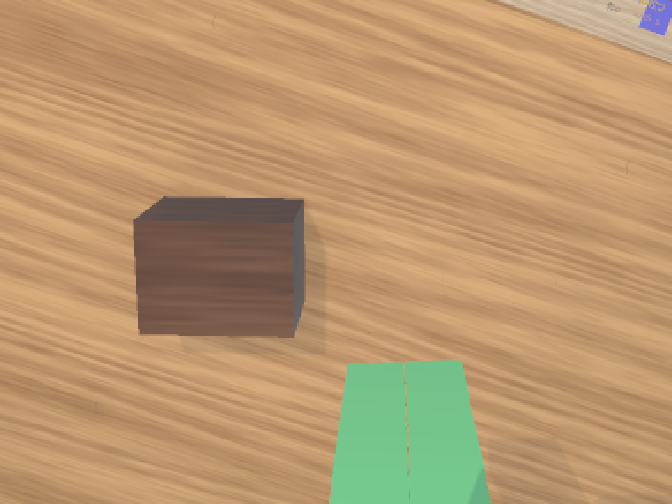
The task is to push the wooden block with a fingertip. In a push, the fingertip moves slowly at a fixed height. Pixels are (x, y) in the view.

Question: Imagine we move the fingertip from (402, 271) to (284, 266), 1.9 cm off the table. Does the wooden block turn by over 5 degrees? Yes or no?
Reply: No
